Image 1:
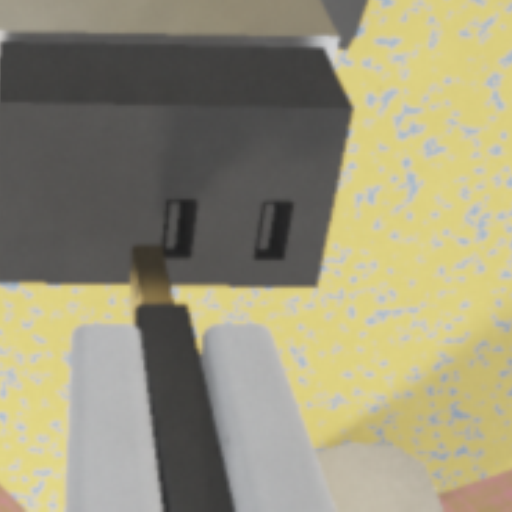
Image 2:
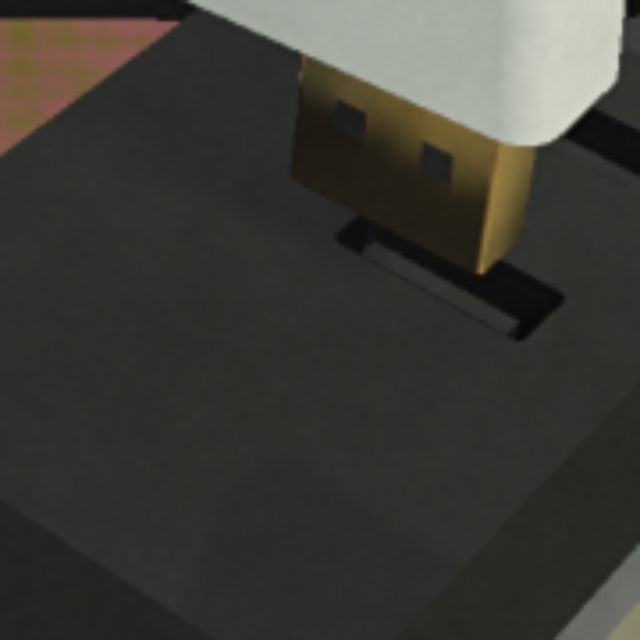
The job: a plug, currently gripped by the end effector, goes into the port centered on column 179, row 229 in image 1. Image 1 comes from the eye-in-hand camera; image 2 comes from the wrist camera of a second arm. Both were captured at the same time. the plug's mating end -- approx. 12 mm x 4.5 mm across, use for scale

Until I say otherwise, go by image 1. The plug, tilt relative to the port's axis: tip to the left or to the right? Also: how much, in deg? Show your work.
Tip at (145, 273)
30 mm back along its center line: (182, 475)
If it were straight, that would be at (172, 477)
The difference has a component of 10.5 px to the right
At about 8.29 px/mm, that's 10.5 / 8.29 = 1.3 mm
Its back end leans asin(1.3 / 30) = 2° that way, so its tip points to the left
Answer: left, 2°
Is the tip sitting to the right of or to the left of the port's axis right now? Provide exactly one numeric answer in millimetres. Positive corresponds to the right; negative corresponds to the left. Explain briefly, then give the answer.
Tip at (145, 273), port at (179, 229)
Gap along the axis ≈ 8.4 mm
Pushed straight in, it lands at (139, 230)
Its miss has a component of 39.5 px to the left
Scale that way ≈ 6.3 px/mm
Offset = 39.5 / 6.3 = 6.3 mm
Answer: -6.3
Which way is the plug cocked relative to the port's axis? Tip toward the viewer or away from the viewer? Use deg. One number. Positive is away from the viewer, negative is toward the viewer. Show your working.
If it were straight, the plug would be seen about 49° from end-on
It's seen about 48° from end-on
Its back end leans 49 - 48 = 1° toward the viewer, so its tip points away from the viewer
Answer: 1
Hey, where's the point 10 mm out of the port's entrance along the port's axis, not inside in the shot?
(188, 281)
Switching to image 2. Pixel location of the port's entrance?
(449, 267)
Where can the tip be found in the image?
(404, 209)
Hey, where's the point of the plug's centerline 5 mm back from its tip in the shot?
(414, 131)
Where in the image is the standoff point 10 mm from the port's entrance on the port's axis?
(468, 125)
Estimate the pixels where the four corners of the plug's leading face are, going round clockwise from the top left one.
(286, 180), (333, 141), (524, 237), (479, 280)
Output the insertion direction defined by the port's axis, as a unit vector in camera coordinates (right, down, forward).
[-0.06, 0.88, 0.48]
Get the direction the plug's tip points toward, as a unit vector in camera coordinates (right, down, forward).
[-0.07, 0.89, 0.44]
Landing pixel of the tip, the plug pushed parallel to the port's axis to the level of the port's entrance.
(389, 329)
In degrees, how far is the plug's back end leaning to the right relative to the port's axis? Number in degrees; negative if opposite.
0
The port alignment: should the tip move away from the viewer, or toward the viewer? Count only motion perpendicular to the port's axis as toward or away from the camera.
away
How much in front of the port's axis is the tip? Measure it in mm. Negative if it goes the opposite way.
5.7
